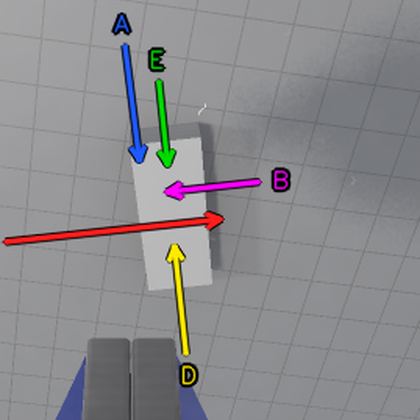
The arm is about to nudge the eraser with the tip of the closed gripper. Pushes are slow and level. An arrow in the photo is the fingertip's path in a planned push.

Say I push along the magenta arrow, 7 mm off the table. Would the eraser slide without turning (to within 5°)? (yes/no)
no

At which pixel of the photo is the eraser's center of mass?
(172, 209)

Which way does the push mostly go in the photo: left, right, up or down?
left

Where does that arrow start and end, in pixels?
From (258, 182) to (167, 191)
